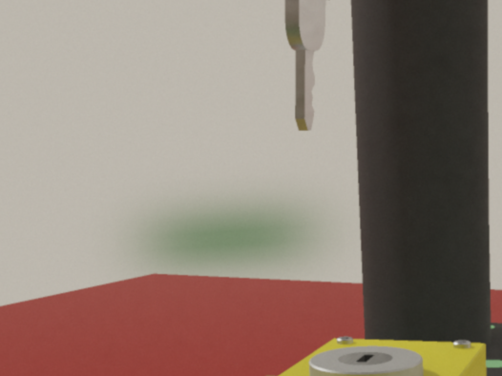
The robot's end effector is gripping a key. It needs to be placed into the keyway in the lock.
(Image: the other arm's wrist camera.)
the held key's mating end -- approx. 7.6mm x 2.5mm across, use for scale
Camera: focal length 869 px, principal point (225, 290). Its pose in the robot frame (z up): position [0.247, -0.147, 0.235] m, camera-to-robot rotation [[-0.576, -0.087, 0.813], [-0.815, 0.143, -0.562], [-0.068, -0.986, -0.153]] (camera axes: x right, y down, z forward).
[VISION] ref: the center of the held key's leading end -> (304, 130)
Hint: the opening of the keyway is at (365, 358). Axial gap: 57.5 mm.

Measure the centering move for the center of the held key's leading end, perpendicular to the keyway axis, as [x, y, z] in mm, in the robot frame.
[-11.5, -6.1, 0.0]

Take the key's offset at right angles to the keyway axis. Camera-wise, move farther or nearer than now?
Nearer

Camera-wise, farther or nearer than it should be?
Farther

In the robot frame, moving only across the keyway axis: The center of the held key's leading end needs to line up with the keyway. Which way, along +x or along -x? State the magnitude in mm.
11.5 mm -x

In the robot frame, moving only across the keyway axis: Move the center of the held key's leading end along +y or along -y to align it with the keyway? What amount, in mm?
6.1 mm -y

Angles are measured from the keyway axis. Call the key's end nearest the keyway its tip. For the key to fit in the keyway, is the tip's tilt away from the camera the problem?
Yes

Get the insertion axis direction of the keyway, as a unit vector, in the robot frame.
[0.00, 0.00, -1.00]

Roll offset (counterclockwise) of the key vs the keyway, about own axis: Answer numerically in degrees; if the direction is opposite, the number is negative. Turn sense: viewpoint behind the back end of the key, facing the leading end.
+1

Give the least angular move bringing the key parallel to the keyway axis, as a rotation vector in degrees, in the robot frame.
[0, 5, 0]

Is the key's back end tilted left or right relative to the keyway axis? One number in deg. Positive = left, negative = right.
-4

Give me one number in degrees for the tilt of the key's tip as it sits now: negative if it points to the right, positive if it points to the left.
+4°

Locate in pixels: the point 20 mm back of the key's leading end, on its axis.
(305, 46)

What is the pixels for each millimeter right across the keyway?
4.0

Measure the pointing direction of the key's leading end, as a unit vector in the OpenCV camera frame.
[0.01, 0.97, 0.23]

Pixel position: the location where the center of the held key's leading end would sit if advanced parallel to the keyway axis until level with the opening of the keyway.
(316, 356)

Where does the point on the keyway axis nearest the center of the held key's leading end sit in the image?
(355, 126)
